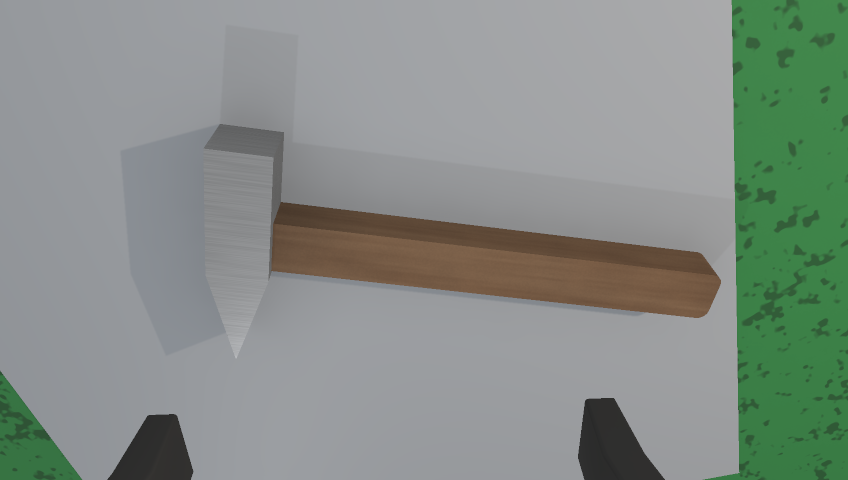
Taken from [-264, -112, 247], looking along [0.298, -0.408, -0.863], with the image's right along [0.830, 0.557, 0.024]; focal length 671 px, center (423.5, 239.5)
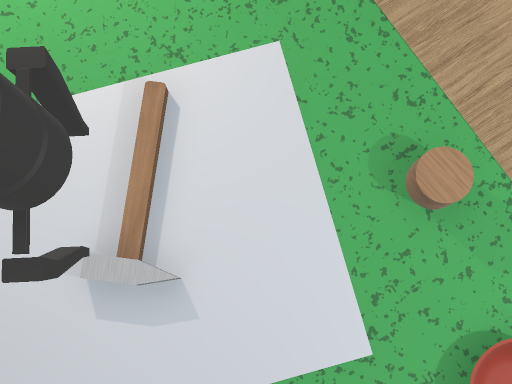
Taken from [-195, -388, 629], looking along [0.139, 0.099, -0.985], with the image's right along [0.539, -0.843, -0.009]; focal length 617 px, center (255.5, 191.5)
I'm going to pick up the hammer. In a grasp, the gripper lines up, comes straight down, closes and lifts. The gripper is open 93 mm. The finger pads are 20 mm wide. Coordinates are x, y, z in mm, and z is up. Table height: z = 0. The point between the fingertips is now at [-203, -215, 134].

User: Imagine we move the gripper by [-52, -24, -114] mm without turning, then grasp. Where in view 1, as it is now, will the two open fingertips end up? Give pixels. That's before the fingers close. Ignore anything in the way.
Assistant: [115, 196] and [364, 187]

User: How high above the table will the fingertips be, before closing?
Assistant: 20 mm

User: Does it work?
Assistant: Yes.
